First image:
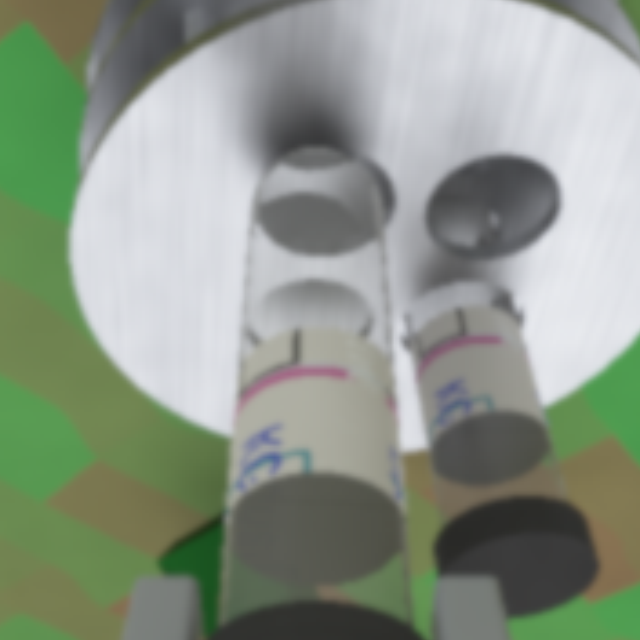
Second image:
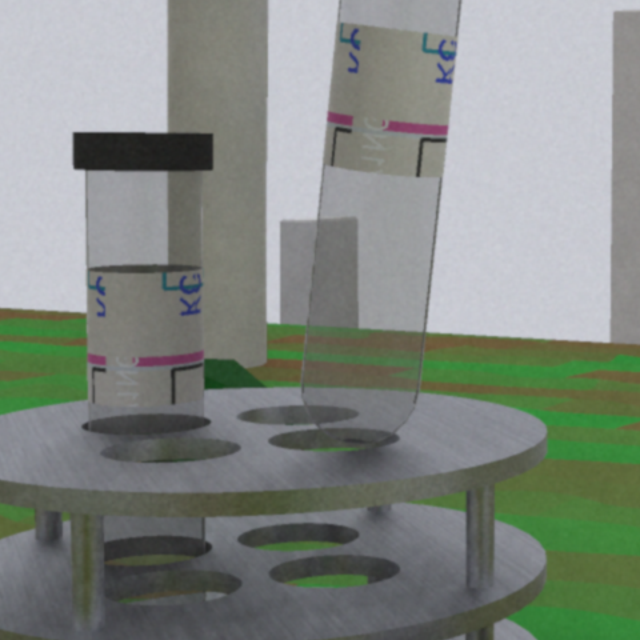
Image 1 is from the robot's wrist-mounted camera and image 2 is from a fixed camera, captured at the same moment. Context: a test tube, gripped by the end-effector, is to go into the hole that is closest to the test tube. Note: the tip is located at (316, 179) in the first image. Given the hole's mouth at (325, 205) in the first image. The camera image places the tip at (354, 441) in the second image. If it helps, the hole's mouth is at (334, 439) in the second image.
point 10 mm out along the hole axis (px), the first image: (331, 245)
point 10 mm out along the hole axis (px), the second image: (334, 384)
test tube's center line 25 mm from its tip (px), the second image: (369, 303)
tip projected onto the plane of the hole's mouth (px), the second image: (354, 443)
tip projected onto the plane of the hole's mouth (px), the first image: (316, 177)
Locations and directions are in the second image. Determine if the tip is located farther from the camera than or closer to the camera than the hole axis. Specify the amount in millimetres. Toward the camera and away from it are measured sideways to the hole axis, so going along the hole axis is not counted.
5 mm closer
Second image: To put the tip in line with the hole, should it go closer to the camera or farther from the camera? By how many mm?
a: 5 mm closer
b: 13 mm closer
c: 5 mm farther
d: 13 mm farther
c
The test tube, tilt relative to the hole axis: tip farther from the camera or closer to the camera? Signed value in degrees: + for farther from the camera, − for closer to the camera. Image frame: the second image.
3
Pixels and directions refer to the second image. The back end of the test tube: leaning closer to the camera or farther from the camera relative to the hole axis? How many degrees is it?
3° closer
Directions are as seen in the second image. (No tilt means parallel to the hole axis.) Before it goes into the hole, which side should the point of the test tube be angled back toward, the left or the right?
It should be angled back toward the right.
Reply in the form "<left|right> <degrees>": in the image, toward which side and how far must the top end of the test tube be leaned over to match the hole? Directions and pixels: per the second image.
left 6
